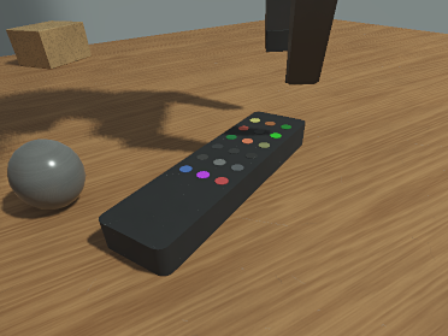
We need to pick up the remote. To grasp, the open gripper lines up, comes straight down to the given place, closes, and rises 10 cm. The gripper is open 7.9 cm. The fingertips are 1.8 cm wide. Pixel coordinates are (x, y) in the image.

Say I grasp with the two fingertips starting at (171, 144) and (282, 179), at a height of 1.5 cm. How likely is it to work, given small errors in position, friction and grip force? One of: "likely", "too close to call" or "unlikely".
too close to call
